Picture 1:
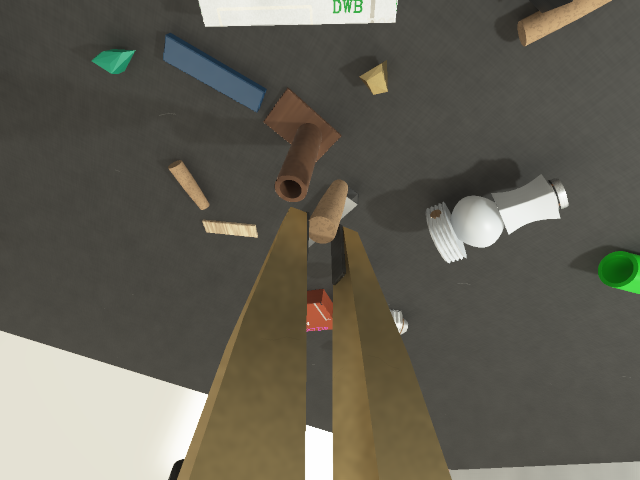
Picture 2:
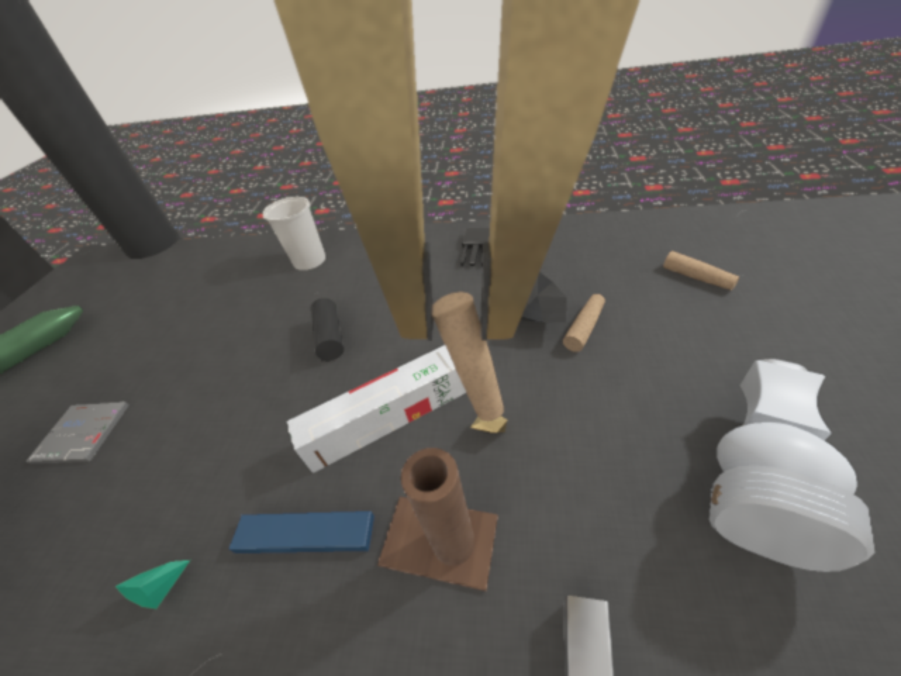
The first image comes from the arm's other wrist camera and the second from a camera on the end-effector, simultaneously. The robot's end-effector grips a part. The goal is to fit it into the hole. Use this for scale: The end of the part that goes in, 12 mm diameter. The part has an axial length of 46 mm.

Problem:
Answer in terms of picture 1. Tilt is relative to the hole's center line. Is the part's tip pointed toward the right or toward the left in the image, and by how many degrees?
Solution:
Toward the right, 8°

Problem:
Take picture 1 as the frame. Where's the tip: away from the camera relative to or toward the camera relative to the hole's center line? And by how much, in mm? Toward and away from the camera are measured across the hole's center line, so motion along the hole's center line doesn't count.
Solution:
13.3 mm toward

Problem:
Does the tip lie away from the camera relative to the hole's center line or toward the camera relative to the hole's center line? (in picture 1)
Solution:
Toward

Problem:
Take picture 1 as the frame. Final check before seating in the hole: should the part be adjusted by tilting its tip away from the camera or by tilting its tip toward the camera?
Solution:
It should be adjusted by tilting its tip 11° toward the camera.

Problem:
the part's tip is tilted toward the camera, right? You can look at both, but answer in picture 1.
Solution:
no

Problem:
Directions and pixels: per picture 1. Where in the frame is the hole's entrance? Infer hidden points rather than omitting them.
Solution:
(290, 189)

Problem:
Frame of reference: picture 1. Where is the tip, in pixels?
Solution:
(339, 188)

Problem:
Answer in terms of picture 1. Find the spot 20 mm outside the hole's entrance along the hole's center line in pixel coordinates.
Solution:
(282, 211)

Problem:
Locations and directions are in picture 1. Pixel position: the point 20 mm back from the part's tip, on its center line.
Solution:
(332, 203)

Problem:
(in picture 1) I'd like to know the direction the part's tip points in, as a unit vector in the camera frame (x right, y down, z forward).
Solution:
[0.22, -0.52, 0.82]

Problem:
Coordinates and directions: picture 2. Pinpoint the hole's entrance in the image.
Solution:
(428, 473)

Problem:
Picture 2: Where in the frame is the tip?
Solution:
(490, 410)

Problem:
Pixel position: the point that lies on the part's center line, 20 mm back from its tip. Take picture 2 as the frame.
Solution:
(475, 369)

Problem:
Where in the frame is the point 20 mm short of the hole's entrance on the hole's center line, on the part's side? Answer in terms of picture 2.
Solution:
(417, 442)

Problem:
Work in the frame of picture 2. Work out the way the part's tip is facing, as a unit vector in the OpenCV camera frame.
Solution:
[0.29, 0.78, 0.56]

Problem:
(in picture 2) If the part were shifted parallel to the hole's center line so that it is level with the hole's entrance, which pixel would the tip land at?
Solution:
(491, 419)

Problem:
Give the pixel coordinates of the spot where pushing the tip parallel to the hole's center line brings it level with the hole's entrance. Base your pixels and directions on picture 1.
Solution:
(340, 182)
